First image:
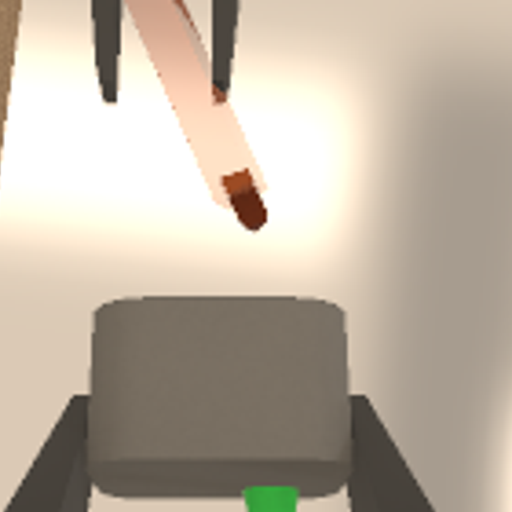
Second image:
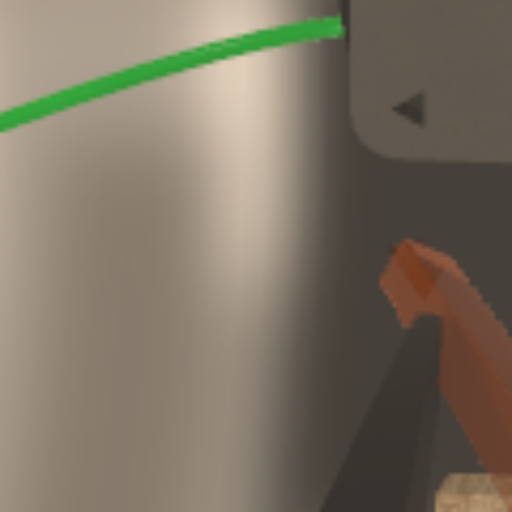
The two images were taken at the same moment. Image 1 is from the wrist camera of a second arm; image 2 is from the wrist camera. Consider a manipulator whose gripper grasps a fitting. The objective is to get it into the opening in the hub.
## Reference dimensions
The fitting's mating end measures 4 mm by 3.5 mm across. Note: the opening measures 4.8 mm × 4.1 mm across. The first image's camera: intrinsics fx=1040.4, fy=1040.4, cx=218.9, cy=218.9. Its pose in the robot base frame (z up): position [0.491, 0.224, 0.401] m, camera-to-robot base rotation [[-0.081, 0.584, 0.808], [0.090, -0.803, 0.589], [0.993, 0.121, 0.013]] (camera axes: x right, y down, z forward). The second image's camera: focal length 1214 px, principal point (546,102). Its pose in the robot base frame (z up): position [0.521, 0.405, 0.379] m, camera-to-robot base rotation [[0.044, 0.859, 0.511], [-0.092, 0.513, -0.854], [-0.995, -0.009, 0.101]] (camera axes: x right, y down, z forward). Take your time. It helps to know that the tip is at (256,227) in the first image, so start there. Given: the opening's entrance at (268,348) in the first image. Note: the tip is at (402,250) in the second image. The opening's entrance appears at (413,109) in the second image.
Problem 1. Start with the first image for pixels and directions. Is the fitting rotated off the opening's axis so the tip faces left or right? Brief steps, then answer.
Tip at (256,227)
30 mm back along its center line: (174,46)
If it were straight, that would be at (253,33)
The difference has a component of 78.3 px left
At about 7.05 px/mm, that's 78.3 / 7.05 = 11.1 mm
Its rear end leans asin(11.1 / 30) = 22° that way, so its tip points right
Answer: Right
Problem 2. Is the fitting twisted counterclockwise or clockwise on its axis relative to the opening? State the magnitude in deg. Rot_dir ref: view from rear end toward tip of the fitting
Hard to tell from this view: somewhere between 57° clockwise and 25° clockwise. A closer look or another angle would help.
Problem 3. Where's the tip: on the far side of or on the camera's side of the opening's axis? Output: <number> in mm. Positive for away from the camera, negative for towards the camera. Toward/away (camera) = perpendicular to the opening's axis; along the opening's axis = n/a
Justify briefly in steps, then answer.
The first image: tip at (256,227), opening at (268,348)
The second image: tip at (402,250), opening at (413,109)
Let g be the gap along the axis, d the offset away from the first image's camera, and s the offset to the right in the first image
s ≈ -1.2 mm
In the first image it looks 15.7 mm out along the axis: 0.96 g - 0.29 d = 15.7
In the second image it looks 14.8 mm out along the axis: 0.34 g + 0.92 d + 0.21 s = 14.8
Solving: g = 19.2 mm, d = 9.3 mm
Answer: 9.3
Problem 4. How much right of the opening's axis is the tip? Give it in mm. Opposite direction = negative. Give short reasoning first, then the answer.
Tip at (256,227), opening at (268,348)
Gap along the axis ≈ 19.1 mm
Pushed straight in, it lands at (258,370)
Its miss has a component of 10.0 px left
Scale that way ≈ 8.41 px/mm
Offset = 10.0 / 8.41 = 1.2 mm
Answer: -1.2
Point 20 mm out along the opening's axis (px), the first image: (265,190)
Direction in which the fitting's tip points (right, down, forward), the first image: [0.37, 0.85, -0.38]
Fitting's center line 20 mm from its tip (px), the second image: (461,339)
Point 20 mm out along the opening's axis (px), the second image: (394,171)
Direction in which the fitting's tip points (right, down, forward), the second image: [-0.38, -0.31, 0.87]
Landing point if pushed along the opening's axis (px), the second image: (419,182)
